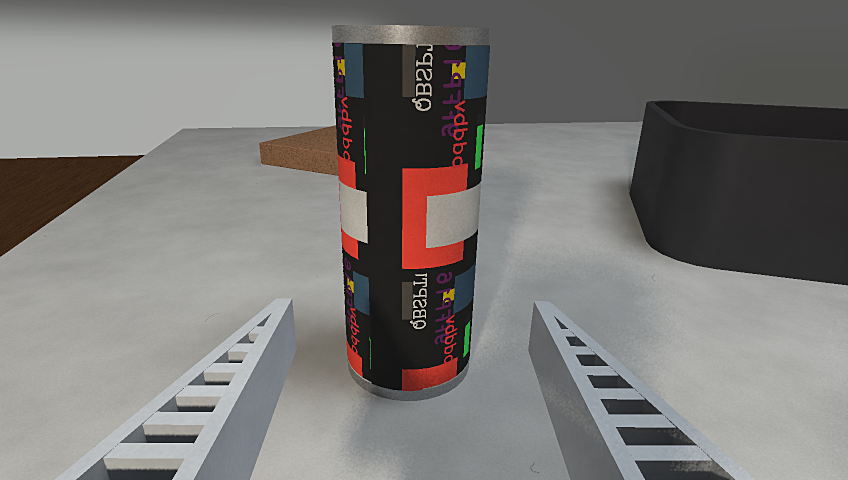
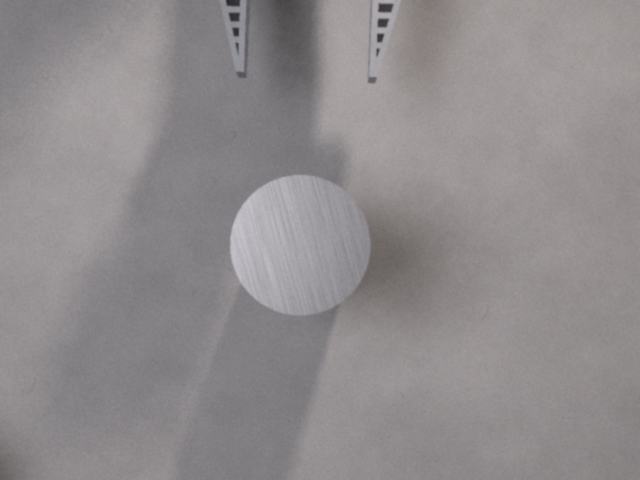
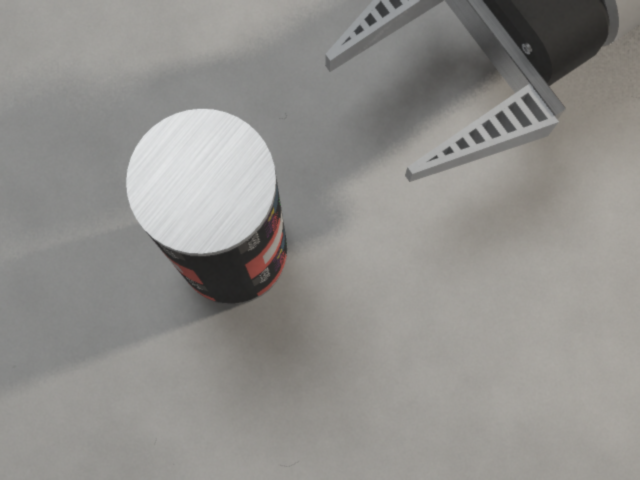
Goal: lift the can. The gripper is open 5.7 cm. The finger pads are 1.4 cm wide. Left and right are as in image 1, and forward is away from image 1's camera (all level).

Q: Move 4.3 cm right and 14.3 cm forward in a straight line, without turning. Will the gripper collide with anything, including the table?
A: Yes.
